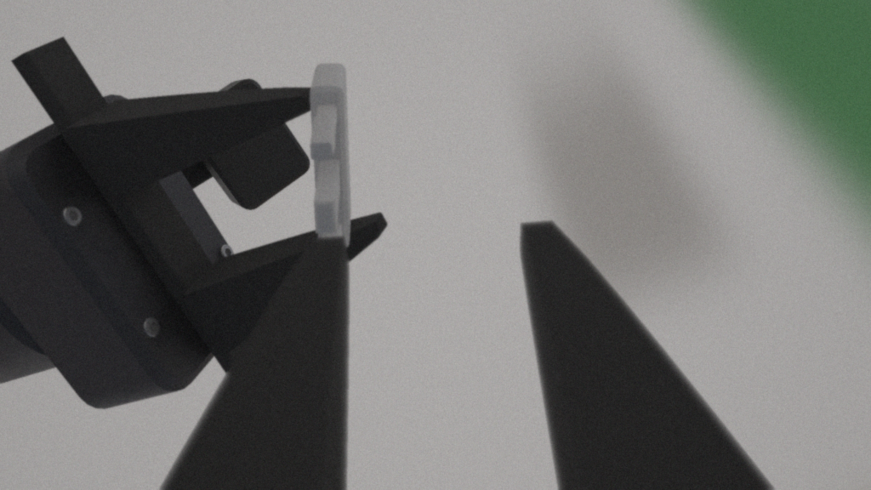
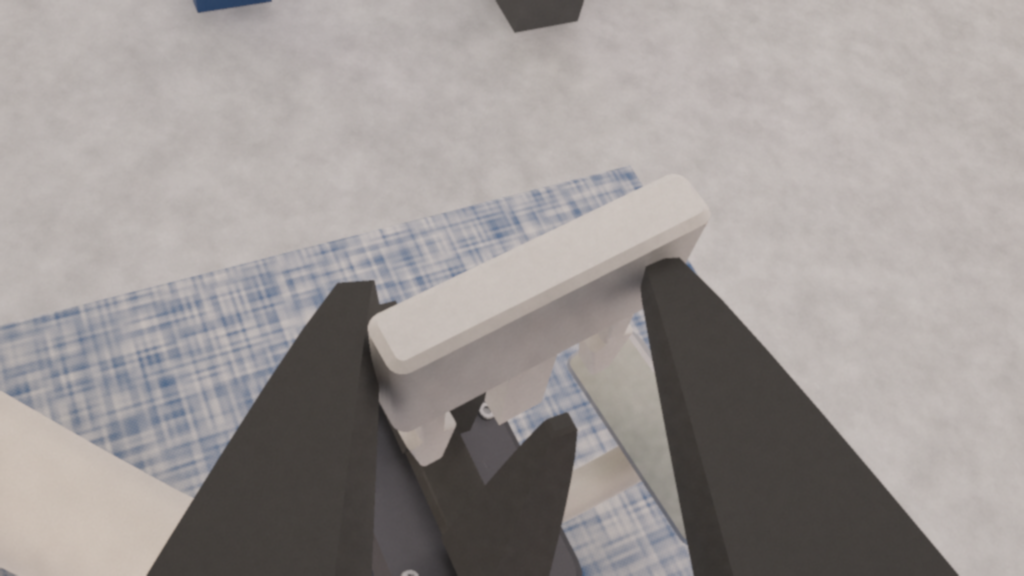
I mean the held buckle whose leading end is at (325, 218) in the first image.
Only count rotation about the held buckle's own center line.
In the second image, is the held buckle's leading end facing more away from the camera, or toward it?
away
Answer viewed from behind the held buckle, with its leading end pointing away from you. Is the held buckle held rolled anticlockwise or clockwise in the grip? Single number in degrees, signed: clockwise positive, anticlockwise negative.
-27
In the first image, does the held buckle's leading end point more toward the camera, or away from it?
toward
